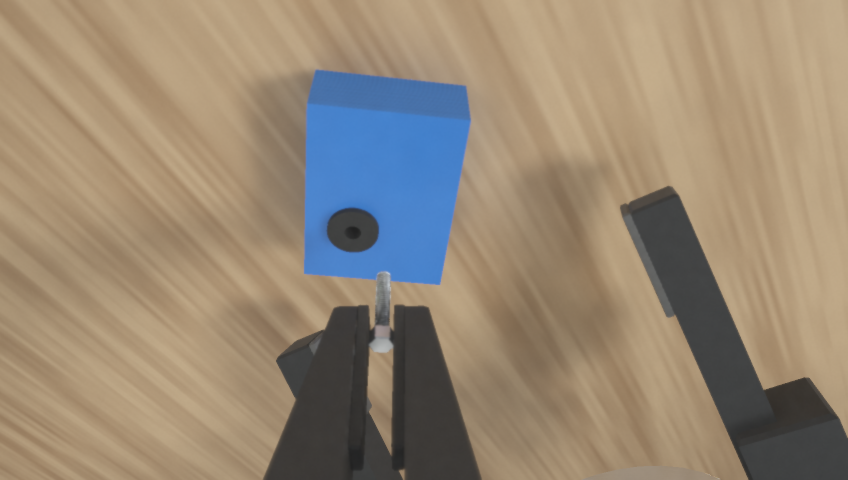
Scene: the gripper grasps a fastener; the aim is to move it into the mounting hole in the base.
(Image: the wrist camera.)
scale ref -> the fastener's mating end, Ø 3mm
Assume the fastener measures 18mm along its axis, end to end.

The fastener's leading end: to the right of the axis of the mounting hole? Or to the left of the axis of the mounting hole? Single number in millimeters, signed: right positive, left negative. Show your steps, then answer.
Tip at (383, 275), mounting hole at (352, 232)
Gap along the axis ≈ 15.2 mm
Pushed straight in, it lands at (385, 230)
Its miss has a component of 32.9 px right
Scale that way ≈ 4.44 px/mm
Offset = 32.9 / 4.44 = 7.4 mm
Answer: 7.4
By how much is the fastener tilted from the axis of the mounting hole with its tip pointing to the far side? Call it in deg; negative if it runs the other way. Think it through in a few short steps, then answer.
If it were straight, the fastener would be seen about 42° from end-on
It's seen about 46° from end-on
Its tail end leans 46 - 42 = 4° to the far side, so its tip points to the near side
Answer: -4
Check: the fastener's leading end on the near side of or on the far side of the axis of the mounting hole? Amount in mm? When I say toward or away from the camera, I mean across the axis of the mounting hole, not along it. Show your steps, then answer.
Tip at (383, 275), mounting hole at (352, 232)
Gap along the axis ≈ 15.2 mm
Pushed straight in, it lands at (385, 230)
Its miss has a component of 4.6 px to the near side
Scale that way ≈ 3.47 px/mm
Offset = 4.6 / 3.47 = 1.3 mm
Answer: Near side, 1.3 mm
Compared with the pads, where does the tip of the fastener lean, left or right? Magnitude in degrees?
0 deg
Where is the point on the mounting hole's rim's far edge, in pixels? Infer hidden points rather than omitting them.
(352, 239)
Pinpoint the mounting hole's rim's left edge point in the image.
(344, 232)
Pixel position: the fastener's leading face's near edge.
(384, 270)
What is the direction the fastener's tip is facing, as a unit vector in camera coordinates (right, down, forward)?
[-0.02, -0.68, 0.73]
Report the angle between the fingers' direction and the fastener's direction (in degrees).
0 deg
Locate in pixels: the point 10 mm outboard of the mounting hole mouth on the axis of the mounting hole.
(349, 261)
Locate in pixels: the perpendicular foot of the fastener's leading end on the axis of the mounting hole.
(347, 278)
